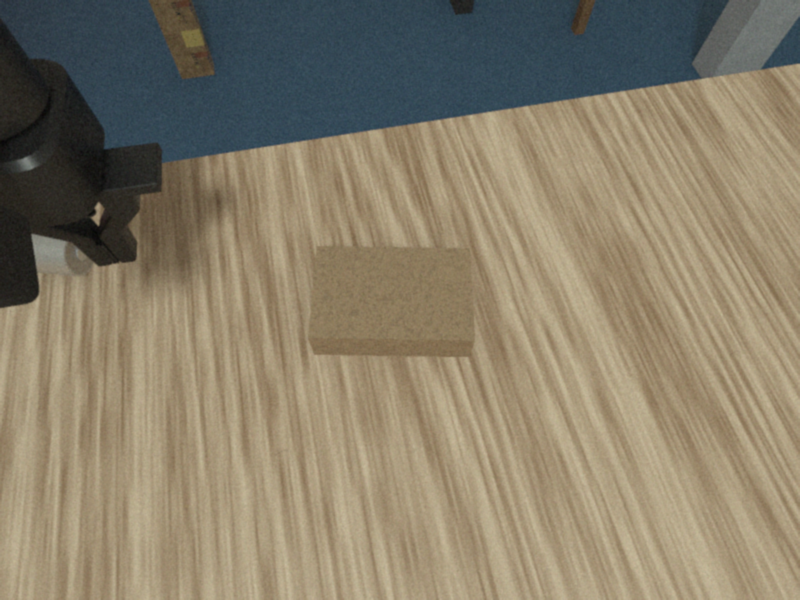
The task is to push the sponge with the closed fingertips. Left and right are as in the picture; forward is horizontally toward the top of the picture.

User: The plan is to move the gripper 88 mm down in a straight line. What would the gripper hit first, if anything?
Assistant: The table
